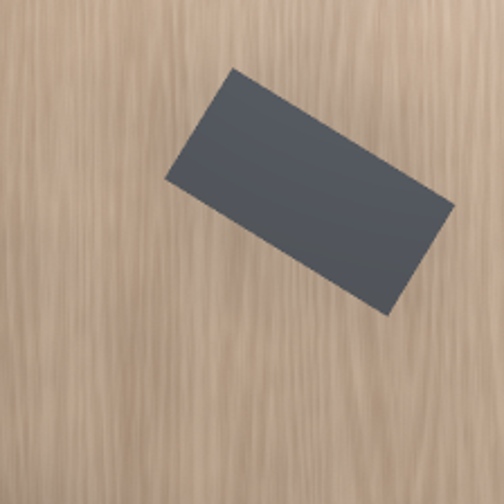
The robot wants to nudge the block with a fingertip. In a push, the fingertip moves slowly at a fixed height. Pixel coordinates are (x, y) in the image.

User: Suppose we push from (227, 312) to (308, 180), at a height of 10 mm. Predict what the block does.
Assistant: It slides along with almost no turn.
